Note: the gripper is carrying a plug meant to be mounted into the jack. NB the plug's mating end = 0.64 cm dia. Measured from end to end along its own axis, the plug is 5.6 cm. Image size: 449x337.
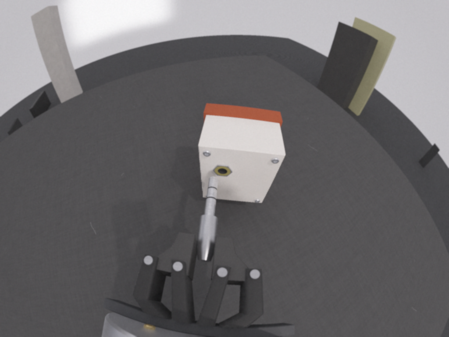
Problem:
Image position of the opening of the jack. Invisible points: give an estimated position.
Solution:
x=222, y=171

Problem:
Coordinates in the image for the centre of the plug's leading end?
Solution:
x=213, y=178

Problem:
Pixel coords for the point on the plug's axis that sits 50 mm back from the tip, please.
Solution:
x=205, y=250

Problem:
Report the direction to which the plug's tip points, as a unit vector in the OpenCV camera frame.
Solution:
[0.06, -0.78, 0.62]

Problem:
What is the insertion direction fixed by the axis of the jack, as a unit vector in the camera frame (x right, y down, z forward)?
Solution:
[0.08, -0.80, 0.60]

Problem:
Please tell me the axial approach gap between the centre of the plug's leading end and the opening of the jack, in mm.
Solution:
6.6 mm

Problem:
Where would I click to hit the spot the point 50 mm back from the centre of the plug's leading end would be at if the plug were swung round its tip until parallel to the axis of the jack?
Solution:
x=203, y=250

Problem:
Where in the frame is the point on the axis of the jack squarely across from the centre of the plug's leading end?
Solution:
x=221, y=178

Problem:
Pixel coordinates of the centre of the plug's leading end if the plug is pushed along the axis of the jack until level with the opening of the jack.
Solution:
x=214, y=170

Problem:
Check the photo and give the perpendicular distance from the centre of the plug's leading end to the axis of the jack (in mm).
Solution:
5.6 mm
